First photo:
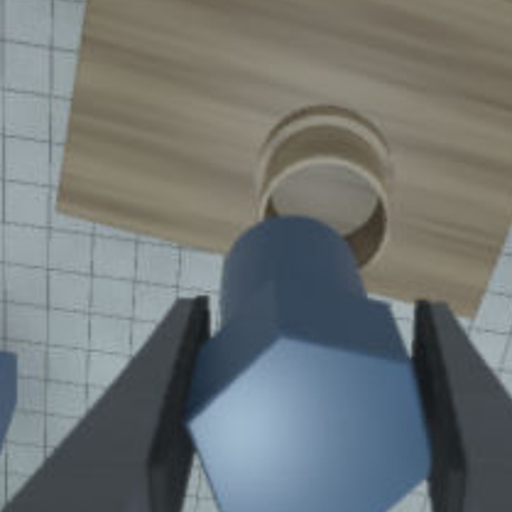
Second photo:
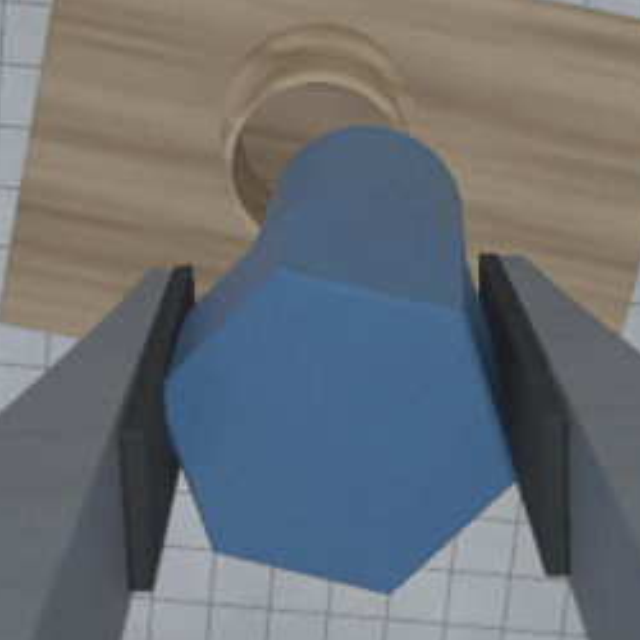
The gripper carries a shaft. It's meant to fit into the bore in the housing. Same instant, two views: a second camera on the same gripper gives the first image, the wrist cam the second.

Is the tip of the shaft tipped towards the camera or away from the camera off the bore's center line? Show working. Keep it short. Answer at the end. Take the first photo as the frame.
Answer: If it were straight, the shaft would be seen about 24° from end-on
It's seen about 21° from end-on
Its back end leans 24 - 21 = 3° towards the camera, so its tip points away from the camera
=> away
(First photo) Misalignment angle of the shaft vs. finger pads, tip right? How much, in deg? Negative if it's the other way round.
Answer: -5
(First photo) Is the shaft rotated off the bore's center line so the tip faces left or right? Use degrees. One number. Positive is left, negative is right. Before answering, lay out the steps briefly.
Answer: Tip at (289, 276)
50 mm back along its center line: (312, 432)
If it were straight, that would be at (274, 449)
The difference has a component of 37.6 px right
At about 8.56 px/mm, that's 37.6 / 8.56 = 4.4 mm
Its back end leans asin(4.4 / 50) = 5° that way, so its tip points left
=> 5
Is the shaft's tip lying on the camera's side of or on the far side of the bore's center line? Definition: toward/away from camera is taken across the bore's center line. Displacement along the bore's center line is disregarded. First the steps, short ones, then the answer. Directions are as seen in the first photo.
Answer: The first photo: tip at (289, 276), bore at (324, 223)
The second photo: tip at (367, 212), bore at (318, 166)
Let g be the gap along the axis, d the offset away from the first photo's camera, and s the offset to the right in the first photo
s ≈ -5.8 mm
In the first photo it looks 8.8 mm out along the axis: 0.35 g + 0.94 d + 0.05 s = 8.8
In the second photo it looks 5.4 mm out along the axis: 0.25 g - 0.97 d = 5.4
Solving: g = 24.2 mm, d = 0.7 mm
=> far side
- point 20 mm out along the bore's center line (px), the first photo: (324, 264)
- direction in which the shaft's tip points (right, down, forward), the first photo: [-0.09, -0.41, 0.91]
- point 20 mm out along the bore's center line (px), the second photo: (318, 208)
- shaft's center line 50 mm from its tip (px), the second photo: (337, 418)
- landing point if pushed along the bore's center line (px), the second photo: (360, 161)
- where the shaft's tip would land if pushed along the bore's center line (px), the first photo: (294, 225)
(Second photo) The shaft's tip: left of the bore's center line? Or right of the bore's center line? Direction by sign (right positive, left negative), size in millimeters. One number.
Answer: 5.8
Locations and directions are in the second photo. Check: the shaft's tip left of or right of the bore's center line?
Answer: right
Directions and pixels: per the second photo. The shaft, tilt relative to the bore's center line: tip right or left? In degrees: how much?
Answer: right, 5°
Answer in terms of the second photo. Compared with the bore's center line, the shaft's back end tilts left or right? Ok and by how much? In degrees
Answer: left, 5°
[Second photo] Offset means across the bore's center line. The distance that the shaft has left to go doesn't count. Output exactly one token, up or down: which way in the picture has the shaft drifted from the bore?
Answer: up
